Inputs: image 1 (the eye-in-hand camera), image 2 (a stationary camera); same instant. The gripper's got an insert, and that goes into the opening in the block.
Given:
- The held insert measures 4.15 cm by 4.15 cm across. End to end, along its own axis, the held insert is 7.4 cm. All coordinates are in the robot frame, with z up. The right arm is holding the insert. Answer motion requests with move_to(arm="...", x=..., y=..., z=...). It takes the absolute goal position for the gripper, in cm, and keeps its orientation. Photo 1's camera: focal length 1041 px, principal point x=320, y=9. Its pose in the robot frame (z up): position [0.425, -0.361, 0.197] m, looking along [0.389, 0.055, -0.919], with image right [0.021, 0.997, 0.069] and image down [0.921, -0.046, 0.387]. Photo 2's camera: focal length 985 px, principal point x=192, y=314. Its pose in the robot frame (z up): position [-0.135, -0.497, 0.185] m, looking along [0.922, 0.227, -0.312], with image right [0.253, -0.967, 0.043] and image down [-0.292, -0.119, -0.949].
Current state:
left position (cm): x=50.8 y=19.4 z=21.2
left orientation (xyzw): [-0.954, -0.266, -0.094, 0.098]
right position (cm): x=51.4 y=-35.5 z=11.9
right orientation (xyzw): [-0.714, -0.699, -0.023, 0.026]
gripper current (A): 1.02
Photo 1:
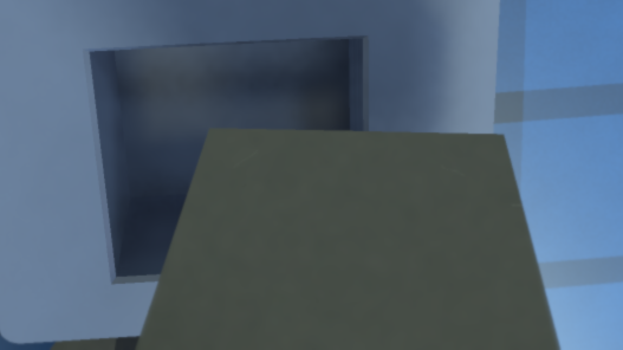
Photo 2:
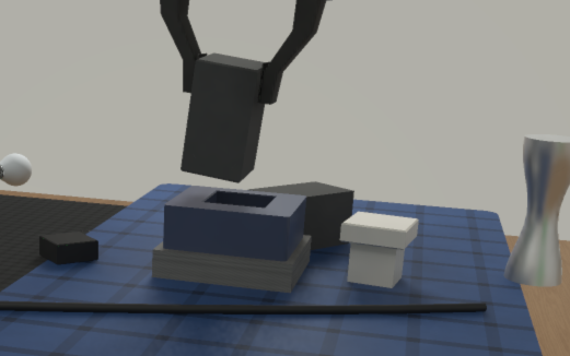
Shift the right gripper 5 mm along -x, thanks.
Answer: move_to(arm="right", x=50.9, y=-35.5, z=11.9)
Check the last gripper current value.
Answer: 1.02 A
